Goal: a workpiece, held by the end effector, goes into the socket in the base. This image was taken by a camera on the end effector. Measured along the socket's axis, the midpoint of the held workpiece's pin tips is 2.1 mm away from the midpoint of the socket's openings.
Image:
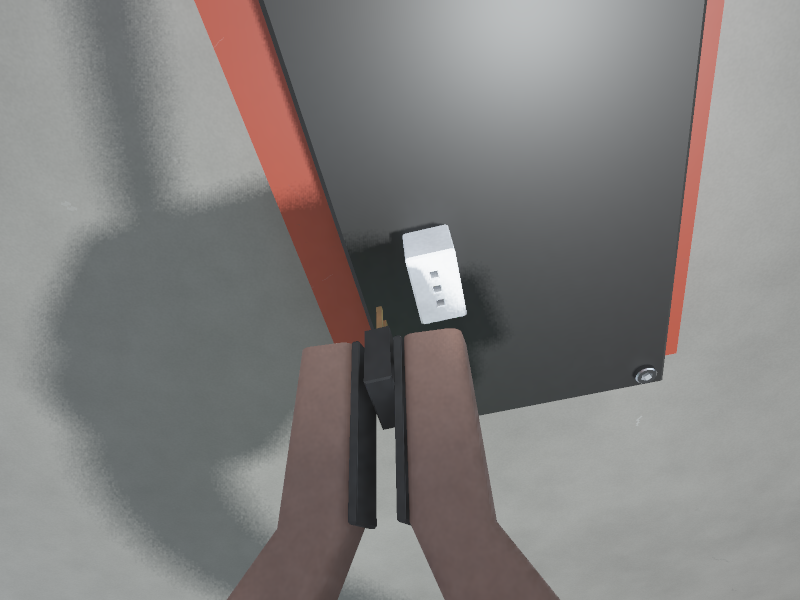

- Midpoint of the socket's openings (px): [437, 289]
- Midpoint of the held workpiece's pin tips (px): [384, 322]
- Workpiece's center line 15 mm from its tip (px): [385, 373]
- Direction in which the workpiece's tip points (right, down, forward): [-0.05, -0.55, 0.83]
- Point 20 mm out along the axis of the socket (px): [451, 358]
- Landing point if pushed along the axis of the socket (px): [383, 316]
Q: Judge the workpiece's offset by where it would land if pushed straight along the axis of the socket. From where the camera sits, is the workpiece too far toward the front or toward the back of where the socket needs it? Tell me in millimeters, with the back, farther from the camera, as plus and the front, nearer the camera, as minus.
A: +5.0 mm
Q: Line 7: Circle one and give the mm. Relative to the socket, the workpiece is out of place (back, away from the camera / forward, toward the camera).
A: Back, away from the camera, 5.0 mm
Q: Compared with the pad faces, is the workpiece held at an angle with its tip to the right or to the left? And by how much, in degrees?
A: 8.2° left
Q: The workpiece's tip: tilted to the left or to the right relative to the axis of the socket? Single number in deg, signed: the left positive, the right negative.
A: -0.2
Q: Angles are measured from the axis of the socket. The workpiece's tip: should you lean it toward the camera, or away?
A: toward
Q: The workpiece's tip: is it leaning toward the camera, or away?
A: away
